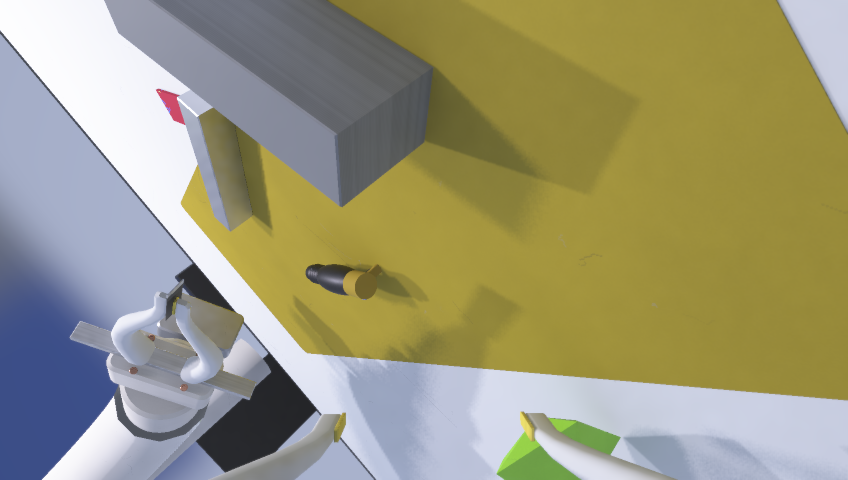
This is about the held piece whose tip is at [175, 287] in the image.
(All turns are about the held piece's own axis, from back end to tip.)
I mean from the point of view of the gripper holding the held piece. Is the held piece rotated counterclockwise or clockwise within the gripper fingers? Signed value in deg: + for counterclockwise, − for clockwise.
16
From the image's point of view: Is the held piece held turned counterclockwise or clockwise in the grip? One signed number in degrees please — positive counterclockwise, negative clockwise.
-16
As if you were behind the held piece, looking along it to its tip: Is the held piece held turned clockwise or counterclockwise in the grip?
counterclockwise
